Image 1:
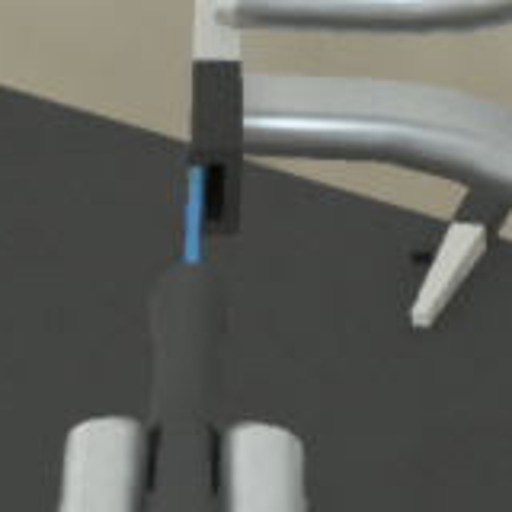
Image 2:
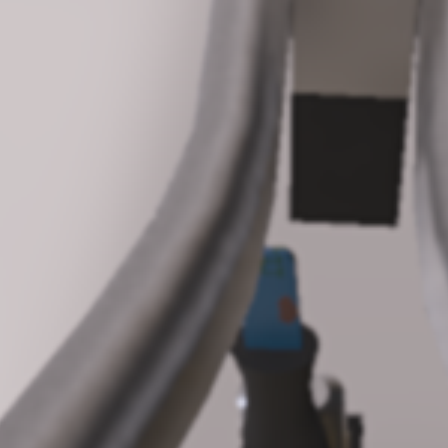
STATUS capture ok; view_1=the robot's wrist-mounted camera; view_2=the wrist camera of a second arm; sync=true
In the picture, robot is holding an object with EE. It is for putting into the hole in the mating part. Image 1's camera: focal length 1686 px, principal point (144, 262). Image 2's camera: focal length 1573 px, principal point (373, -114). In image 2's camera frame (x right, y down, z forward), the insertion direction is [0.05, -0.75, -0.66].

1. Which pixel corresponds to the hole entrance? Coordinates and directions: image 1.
(214, 192)
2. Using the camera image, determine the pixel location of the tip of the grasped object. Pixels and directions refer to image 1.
(194, 187)
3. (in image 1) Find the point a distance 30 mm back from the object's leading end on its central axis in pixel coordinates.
(184, 448)
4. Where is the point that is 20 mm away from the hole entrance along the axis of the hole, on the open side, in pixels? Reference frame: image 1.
(212, 330)
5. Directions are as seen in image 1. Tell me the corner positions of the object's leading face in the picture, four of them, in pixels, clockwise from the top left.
(190, 167), (199, 167), (198, 207), (189, 207)
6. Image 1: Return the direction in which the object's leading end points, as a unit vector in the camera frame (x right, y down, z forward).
[0.05, -0.63, 0.77]
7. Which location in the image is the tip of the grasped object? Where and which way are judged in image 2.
(264, 250)
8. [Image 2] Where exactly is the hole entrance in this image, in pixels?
(344, 202)
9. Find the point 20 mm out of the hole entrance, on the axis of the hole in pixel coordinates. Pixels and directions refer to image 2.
(337, 335)
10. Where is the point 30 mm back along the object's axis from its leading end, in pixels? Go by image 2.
(282, 425)
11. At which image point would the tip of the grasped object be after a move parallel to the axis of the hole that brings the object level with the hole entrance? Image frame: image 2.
(264, 180)
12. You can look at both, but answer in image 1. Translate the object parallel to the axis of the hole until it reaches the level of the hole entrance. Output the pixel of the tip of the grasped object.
(196, 125)
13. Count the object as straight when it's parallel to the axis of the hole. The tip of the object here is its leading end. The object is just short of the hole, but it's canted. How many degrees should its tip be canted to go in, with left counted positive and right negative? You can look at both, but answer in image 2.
-3°
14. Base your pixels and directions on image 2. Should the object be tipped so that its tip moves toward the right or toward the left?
Its tip should move toward the right.
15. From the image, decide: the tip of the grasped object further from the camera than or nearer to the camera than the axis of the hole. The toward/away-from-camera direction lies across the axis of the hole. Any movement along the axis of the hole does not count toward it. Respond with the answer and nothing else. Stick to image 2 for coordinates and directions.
further
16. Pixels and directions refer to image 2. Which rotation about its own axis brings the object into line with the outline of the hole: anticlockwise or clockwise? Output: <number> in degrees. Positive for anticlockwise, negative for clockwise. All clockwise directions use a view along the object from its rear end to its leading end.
0
